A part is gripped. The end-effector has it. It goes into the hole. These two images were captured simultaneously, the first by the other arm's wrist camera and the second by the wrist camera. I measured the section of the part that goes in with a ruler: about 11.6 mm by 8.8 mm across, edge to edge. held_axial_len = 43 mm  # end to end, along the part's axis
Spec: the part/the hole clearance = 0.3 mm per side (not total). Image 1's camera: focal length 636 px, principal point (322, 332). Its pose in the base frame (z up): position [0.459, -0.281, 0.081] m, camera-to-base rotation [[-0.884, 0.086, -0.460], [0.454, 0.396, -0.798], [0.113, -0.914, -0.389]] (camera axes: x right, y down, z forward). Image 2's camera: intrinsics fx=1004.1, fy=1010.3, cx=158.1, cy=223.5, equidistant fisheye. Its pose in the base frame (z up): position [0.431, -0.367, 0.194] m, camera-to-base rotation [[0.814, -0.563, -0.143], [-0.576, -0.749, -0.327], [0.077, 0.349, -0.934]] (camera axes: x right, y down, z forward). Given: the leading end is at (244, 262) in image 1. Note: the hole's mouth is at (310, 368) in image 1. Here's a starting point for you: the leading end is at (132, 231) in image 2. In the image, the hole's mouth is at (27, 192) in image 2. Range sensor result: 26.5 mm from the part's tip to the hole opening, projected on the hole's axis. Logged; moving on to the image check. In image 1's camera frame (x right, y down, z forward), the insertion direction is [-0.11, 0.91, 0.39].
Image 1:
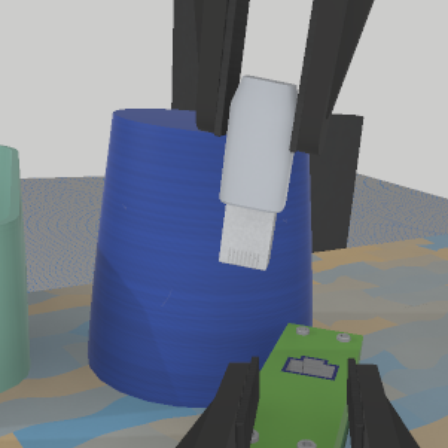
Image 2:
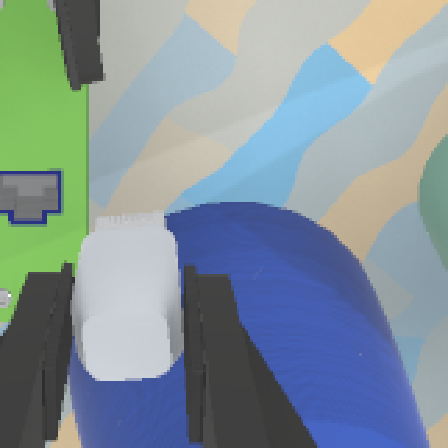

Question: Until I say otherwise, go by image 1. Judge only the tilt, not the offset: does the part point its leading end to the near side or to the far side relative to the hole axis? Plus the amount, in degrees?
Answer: far side, 1°
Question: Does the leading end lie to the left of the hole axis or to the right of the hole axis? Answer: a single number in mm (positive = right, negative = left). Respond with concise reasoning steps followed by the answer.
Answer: Leading end at (244, 262), hole at (310, 368)
Gap along the axis ≈ 26.5 mm
Pushed straight in, it lands at (237, 358)
Its miss has a component of 73.6 px left
Scale that way ≈ 3.8 px/mm
Offset = 73.6 / 3.8 = 19.4 mm
Final answer: -19.4
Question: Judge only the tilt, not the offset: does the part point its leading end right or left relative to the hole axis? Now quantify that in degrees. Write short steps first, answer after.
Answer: Leading end at (244, 262)
30 mm back along its center line: (261, 139)
If it were straight, that would be at (252, 137)
The difference has a component of 9.2 px right
At about 4.38 px/mm, that's 9.2 / 4.38 = 2.1 mm
Its rear end leans asin(2.1 / 30) = 4° that way, so its leading end points left
Final answer: left, 4°
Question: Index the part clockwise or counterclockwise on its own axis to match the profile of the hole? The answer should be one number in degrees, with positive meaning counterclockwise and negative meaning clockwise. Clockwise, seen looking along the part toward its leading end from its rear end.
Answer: -6
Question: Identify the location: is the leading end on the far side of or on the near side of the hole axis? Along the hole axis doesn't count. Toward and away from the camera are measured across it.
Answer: far side
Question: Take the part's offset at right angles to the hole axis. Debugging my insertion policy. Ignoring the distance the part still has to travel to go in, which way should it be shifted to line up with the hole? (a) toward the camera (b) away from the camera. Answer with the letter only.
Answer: a
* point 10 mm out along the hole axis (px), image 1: (314, 333)
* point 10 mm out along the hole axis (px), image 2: (24, 209)
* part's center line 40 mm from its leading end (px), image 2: (127, 337)
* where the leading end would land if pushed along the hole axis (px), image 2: (125, 183)
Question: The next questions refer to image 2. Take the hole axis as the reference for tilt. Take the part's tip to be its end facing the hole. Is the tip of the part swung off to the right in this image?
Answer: Yes.
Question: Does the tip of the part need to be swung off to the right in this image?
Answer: No.
